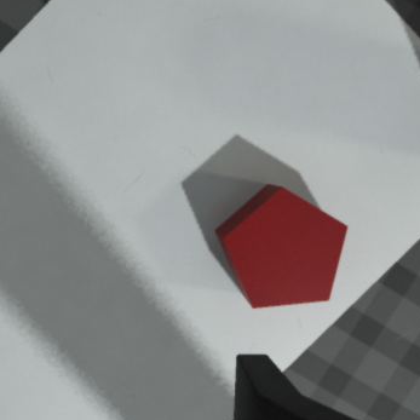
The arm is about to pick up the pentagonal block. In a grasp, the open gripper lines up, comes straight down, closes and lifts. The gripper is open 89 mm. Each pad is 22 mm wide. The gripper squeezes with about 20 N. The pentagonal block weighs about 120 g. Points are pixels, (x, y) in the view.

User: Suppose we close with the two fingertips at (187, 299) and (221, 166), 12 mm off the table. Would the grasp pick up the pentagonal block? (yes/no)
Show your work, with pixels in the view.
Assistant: Way in: clear.
The fingers overlap it by 23 mm from their tips.
They only catch its edge, so the first finger pushes it aside.
Answer: no
